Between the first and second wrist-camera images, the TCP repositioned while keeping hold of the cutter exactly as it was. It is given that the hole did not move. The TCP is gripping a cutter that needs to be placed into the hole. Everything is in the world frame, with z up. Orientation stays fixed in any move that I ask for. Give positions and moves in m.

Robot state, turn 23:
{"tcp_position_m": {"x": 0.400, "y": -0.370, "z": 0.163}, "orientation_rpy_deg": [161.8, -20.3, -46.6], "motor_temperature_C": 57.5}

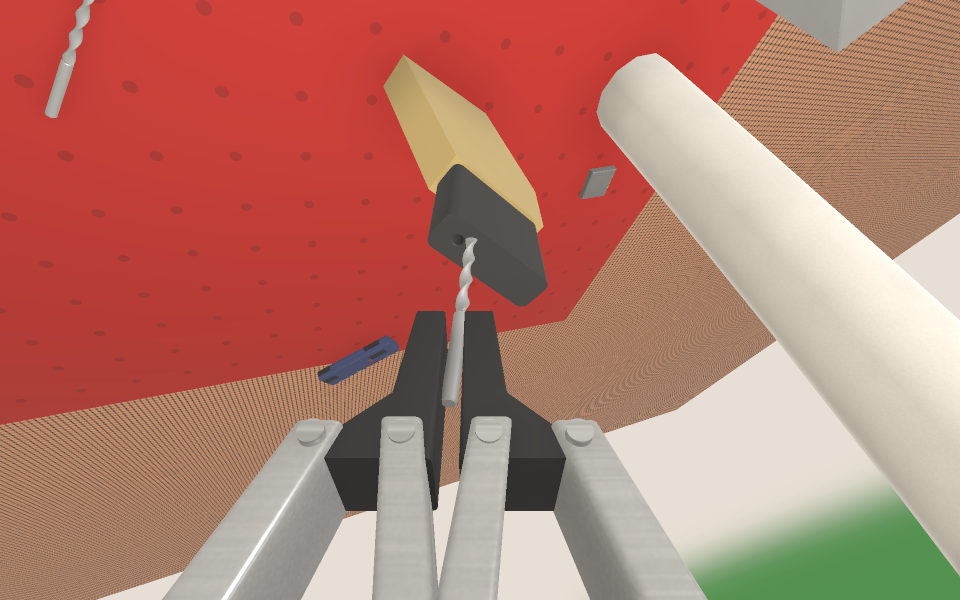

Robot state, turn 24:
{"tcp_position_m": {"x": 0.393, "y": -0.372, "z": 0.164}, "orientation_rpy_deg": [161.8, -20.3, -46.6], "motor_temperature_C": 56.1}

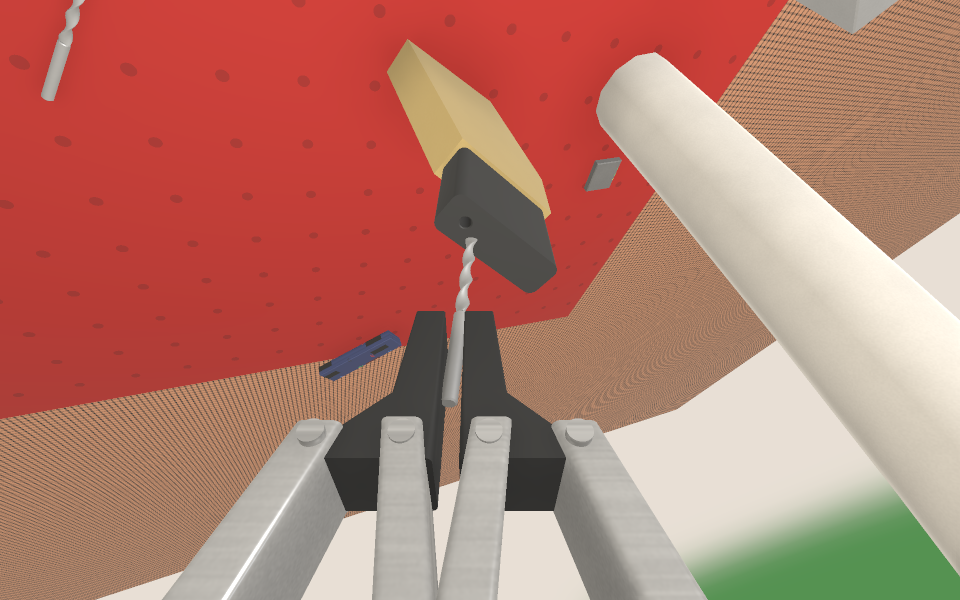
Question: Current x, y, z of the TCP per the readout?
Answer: {"x": 0.393, "y": -0.372, "z": 0.164}
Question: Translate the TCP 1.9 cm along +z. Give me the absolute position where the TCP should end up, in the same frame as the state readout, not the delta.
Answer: {"x": 0.393, "y": -0.372, "z": 0.183}
